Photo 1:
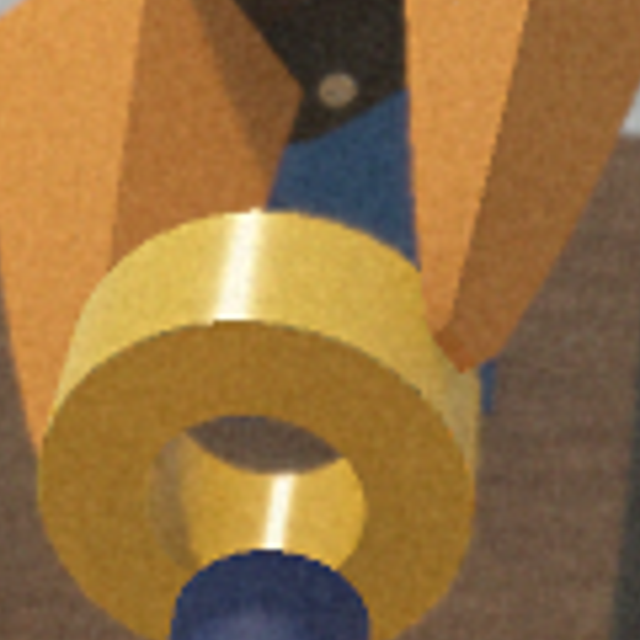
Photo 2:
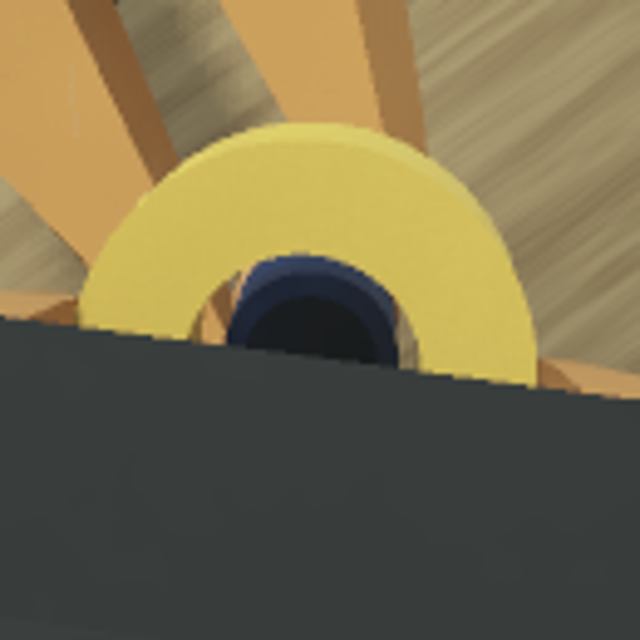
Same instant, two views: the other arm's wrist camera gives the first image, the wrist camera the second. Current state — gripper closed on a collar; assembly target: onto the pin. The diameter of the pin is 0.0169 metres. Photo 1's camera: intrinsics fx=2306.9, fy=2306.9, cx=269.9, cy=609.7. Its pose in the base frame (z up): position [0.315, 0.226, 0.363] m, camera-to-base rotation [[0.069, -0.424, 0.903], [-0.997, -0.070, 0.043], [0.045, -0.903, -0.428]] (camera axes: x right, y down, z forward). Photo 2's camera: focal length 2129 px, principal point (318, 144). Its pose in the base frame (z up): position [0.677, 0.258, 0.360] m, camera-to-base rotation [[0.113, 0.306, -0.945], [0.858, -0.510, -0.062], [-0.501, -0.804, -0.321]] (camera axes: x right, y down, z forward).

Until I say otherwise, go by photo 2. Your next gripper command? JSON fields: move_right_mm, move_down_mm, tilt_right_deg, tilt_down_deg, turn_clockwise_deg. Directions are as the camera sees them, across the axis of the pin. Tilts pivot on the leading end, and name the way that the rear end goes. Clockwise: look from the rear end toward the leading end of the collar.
{"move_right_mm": -0.3, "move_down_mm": 4.6, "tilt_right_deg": 1, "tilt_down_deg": 0, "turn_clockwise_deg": 0}
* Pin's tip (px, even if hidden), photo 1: (273, 612)
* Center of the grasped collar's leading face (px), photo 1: (253, 507)
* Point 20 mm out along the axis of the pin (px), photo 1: (290, 473)
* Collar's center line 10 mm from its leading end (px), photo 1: (264, 439)
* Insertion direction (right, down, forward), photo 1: [-0.08, 0.64, -0.76]
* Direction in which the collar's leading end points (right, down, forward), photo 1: [-0.10, 0.65, -0.76]
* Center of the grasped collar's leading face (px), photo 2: (310, 334)
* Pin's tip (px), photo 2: (309, 363)
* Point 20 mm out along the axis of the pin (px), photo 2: (304, 408)
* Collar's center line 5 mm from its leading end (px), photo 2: (308, 344)
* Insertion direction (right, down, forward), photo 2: [0.02, -0.09, 1.00]
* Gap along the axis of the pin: 9.6 mm
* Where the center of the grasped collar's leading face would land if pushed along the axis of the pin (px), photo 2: (313, 316)
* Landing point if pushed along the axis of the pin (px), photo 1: (243, 576)
